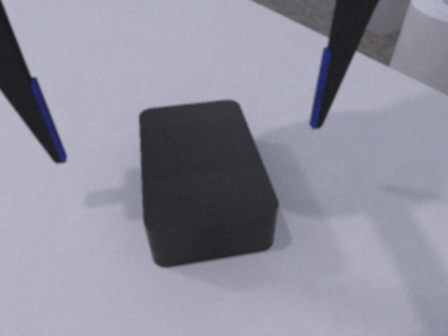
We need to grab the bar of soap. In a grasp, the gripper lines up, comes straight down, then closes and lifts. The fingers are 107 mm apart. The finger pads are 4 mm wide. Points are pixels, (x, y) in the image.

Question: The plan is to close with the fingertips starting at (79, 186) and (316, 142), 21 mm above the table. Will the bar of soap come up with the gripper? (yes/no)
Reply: yes
